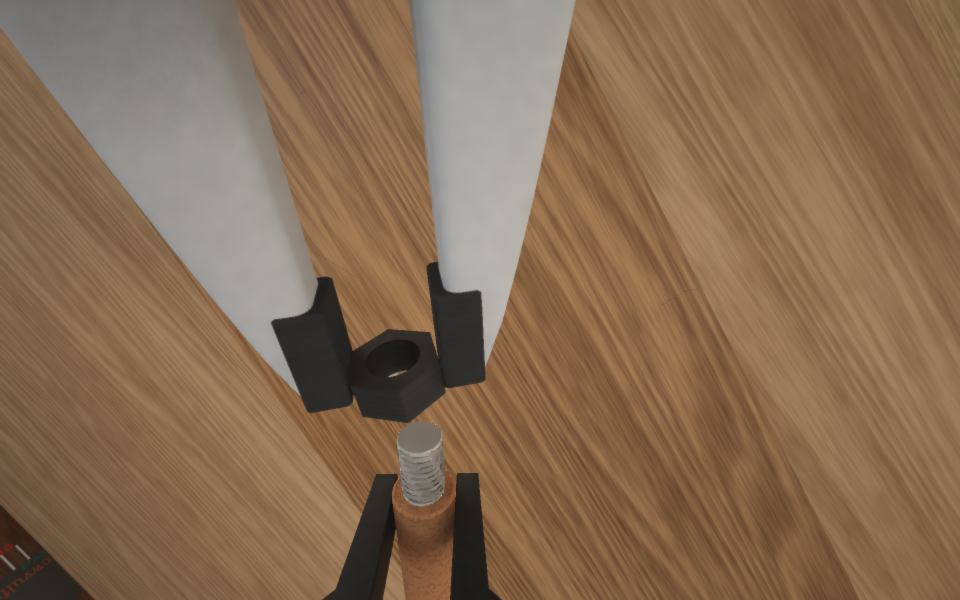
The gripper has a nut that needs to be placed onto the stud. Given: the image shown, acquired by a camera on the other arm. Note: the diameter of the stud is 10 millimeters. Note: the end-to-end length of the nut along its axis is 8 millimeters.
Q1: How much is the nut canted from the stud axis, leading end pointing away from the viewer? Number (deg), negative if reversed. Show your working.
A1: If it were straight, the nut would be seen about 53° from end-on
It's seen about 46° from end-on
Its tail end leans 53 - 46 = 7° toward the viewer, so its leading end points away from the viewer
Answer: 7
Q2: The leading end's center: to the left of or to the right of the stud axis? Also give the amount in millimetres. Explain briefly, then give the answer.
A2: Leading end at [402, 388], stud at [419, 436]
Gap along the axis ≈ 12.4 mm
Pushed straight on, it lands at [407, 435]
Its miss has a component of 12.5 px to the left
Scale that way ≈ 4.79 px/mm
Offset = 12.5 / 4.79 = 2.6 mm
Answer: 2.6 mm left
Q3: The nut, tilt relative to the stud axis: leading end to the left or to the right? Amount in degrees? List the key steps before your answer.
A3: Leading end at [402, 388]
10 mm back along its center line: [391, 351]
If it were straight, that would be at [398, 346]
The difference has a component of 7.2 px to the left
At about 5.47 px/mm, that's 7.2 / 5.47 = 1.3 mm
Its tail end leans asin(1.3 / 10) = 7° that way, so its leading end points to the right
Answer: 7 degrees right
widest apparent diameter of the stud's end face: 46 px
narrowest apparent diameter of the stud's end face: 32 px
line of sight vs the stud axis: 46 degrees
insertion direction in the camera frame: [0.00, 0.90, 0.43]
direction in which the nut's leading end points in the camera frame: [0.10, 0.82, 0.56]
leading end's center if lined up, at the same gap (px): [415, 389]
